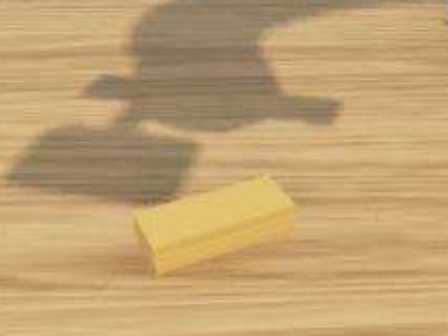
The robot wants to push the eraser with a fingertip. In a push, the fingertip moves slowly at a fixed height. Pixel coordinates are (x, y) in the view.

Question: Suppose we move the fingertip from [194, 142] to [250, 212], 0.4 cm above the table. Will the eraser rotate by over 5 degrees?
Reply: Yes.
